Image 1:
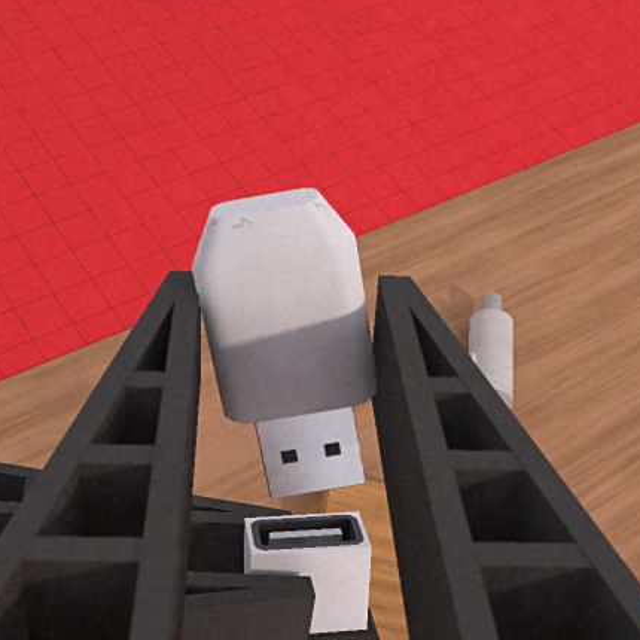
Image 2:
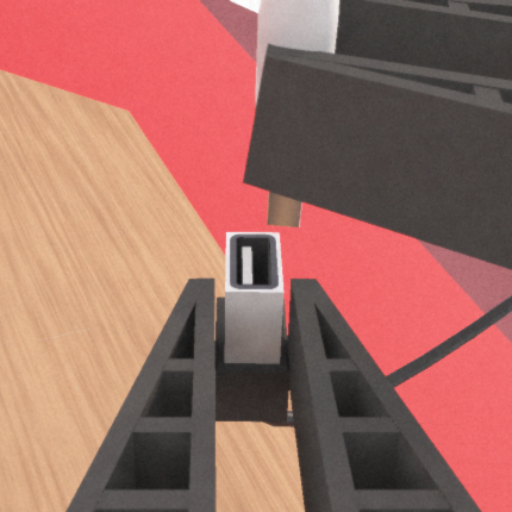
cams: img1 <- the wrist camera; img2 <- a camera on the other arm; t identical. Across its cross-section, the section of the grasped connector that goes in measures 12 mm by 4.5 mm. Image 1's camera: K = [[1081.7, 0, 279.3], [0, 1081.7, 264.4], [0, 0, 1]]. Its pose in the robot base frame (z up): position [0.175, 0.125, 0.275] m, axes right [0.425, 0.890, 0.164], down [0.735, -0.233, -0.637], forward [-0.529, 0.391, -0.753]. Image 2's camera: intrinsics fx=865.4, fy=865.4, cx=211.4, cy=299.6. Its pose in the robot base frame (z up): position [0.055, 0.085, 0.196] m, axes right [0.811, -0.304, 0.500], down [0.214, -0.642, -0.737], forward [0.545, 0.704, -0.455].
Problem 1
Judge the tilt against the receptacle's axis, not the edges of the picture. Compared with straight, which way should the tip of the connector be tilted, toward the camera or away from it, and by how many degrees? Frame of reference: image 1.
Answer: Toward the camera, 2°
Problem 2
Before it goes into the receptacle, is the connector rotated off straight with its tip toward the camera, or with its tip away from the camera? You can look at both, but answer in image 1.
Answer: It's rotated with its tip away from the camera.
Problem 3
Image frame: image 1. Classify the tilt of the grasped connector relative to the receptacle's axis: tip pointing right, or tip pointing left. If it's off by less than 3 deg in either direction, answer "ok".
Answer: right
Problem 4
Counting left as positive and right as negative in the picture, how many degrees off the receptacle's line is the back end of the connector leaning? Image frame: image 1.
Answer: 11°
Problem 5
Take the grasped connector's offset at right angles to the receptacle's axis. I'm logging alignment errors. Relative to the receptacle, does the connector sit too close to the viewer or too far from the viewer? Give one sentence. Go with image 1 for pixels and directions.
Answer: It sits too close to the viewer.
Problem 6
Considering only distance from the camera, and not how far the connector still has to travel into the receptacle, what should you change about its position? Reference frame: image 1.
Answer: Move it farther from the camera
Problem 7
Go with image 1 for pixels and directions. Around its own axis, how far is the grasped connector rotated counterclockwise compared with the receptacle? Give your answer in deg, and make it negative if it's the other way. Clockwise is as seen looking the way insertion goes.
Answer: -6
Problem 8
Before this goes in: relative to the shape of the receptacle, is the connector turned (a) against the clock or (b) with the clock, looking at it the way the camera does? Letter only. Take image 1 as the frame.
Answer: b
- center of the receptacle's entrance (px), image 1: [306, 532]
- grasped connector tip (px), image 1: [317, 482]
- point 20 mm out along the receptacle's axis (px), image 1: [311, 396]
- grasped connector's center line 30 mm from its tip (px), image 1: [275, 262]
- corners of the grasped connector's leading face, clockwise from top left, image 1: [269, 480], [363, 464], [366, 484], [270, 500]
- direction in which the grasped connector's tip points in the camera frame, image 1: [0.17, 0.92, 0.36]
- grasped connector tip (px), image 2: [286, 198]
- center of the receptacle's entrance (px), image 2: [253, 260]
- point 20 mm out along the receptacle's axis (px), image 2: [257, 134]
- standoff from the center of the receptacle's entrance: 1.02 cm
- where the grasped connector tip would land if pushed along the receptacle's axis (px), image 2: [282, 259]
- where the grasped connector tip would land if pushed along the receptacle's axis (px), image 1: [314, 551]
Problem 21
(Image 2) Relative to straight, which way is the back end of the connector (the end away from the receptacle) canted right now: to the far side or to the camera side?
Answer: Camera side
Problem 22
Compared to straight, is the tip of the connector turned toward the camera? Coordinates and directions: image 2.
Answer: No
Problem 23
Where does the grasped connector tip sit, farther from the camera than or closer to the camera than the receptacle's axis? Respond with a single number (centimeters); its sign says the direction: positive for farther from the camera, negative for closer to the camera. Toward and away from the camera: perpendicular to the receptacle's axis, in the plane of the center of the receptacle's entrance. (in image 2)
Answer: +0.06
